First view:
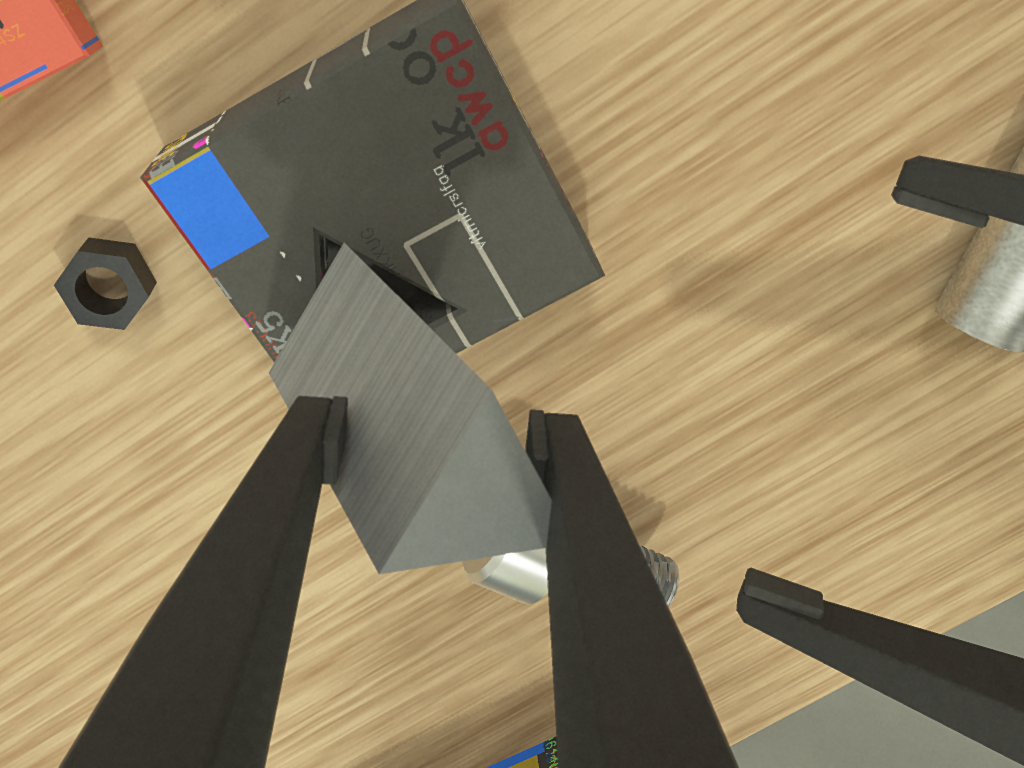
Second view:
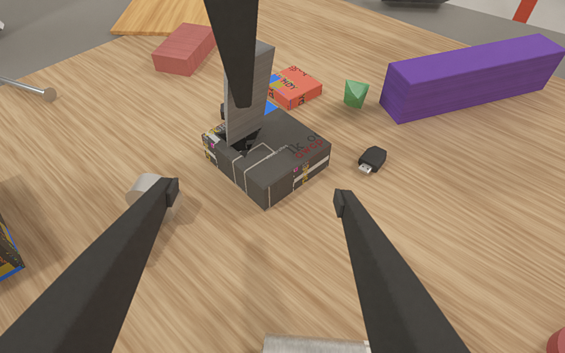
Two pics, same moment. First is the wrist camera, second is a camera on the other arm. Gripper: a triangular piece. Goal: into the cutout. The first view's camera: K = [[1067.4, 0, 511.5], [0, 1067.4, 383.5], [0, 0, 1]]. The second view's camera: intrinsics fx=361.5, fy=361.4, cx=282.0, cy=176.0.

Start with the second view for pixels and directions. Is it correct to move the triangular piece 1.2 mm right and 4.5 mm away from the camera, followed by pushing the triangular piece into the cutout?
No. That move goes the wrong way. Swing the triangular piece's tail end 5 degrees left and 17 degrees away from the camera, pivoting on its tip. Turn it 33 degrees counterclockwise, as seen from its tail end. Shift the triangular piece 1.2 mm right and 4.5 mm towards the camera. Then push it straight in.
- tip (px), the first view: [343, 326]
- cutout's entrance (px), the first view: [368, 310]
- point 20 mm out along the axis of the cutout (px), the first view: [364, 355]
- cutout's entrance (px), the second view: [240, 138]
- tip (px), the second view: [238, 128]
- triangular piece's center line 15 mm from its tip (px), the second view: [238, 115]
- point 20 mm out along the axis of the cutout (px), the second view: [238, 114]
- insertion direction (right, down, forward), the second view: [-0.01, 0.66, 0.75]
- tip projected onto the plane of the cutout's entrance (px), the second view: [238, 134]
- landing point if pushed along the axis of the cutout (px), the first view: [344, 315]
